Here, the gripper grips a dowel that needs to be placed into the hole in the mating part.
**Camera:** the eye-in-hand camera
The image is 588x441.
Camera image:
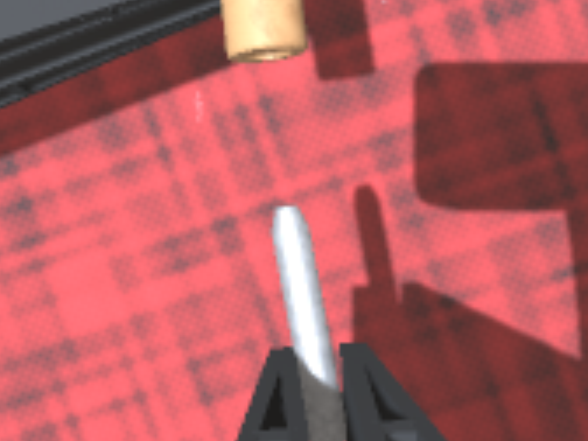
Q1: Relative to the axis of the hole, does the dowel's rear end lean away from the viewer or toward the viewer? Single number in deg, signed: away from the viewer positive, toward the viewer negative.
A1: 10
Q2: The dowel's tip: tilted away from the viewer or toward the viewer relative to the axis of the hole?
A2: Toward
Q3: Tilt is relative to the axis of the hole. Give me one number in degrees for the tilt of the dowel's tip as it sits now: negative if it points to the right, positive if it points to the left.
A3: +4°
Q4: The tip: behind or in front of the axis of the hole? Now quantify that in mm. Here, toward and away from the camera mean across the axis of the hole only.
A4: Unclear from this view: probably between 5.0 mm in front and 6.0 mm behind. I'd look again from closer, or from another side.
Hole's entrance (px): (267, 54)
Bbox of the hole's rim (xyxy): [243, 49, 292, 60]
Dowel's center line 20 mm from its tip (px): (313, 351)
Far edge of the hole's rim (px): (268, 59)
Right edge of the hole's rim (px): (292, 52)
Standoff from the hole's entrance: 20.6 mm
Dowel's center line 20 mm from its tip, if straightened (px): (303, 357)
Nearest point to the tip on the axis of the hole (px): (285, 205)
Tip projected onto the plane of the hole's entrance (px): (269, 56)
